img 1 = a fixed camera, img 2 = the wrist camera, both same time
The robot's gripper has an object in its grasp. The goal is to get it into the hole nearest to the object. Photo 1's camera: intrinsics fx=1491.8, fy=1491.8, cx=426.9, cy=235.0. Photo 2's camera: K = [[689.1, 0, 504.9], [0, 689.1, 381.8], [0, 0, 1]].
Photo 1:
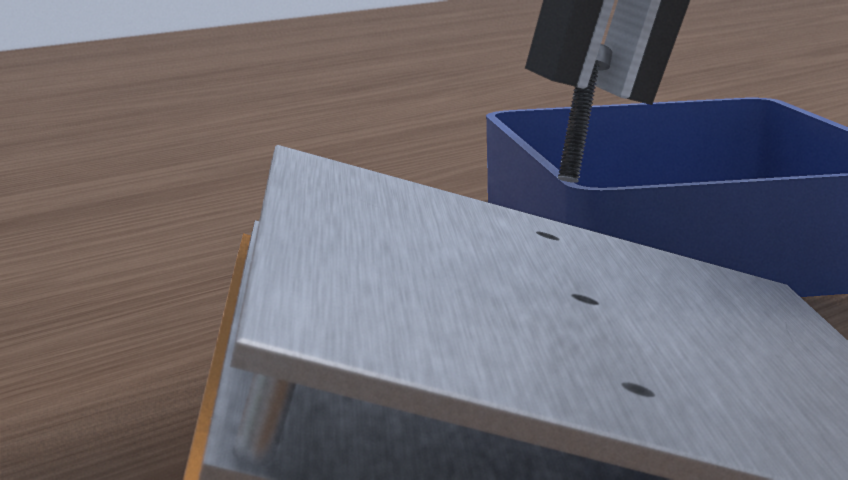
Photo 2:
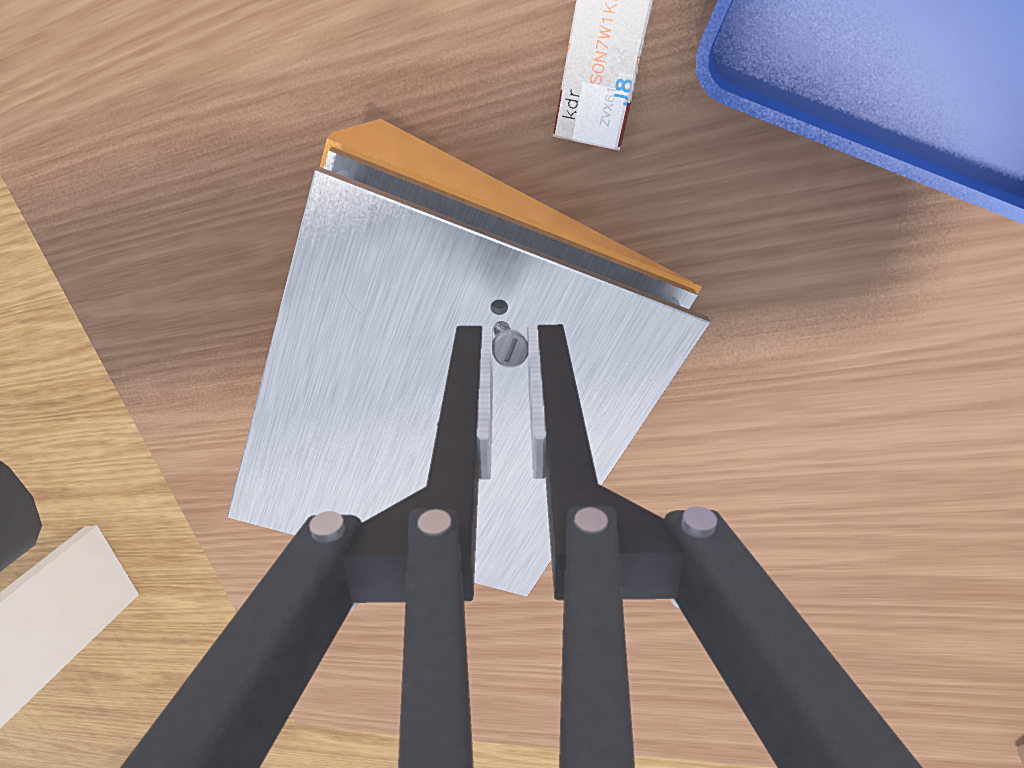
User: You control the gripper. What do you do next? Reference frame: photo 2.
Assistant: Tilt the object's tail end 4° left and 20° away from the camera, pivoting on its tip. Move the object 1 mm left. Then slide it straight in.
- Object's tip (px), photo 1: (568, 180)
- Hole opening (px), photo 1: (547, 235)
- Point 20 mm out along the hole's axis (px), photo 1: (581, 131)
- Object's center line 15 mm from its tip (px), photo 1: (582, 100)
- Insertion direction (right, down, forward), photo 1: [-0.28, 0.94, 0.21]
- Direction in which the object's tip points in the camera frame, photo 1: [-0.19, 0.97, -0.13]
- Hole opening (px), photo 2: (499, 307)
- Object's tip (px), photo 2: (501, 328)
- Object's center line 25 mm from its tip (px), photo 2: (510, 350)
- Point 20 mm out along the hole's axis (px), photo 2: (498, 349)
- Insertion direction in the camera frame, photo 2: [0.00, -0.57, 0.82]
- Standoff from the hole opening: 11 mm
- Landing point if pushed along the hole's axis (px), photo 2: (501, 306)
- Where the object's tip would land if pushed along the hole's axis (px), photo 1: (550, 236)
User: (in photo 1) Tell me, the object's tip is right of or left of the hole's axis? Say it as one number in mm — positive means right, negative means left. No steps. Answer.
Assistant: 0
